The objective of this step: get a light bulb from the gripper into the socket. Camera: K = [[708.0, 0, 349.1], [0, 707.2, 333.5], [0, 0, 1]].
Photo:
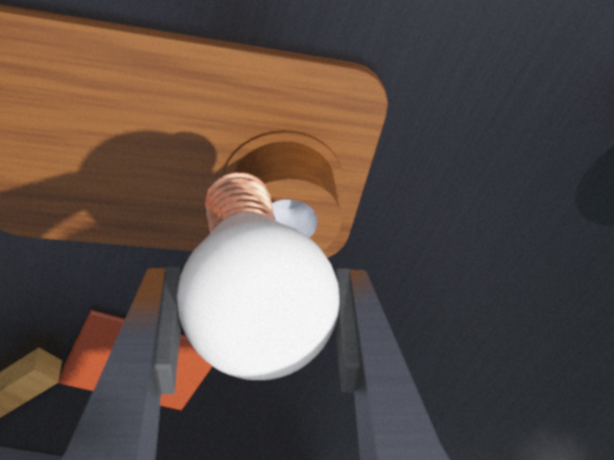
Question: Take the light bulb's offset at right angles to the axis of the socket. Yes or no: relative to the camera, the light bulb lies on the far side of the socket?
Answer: No

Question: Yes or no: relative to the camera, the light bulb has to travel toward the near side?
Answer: No

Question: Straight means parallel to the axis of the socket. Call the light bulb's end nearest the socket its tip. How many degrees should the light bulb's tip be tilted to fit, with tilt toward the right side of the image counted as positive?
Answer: 6°

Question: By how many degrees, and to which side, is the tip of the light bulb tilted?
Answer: 6° to the left

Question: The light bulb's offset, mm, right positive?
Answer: -9.5 mm

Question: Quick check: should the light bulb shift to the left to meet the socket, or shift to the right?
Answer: It should shift to the right.
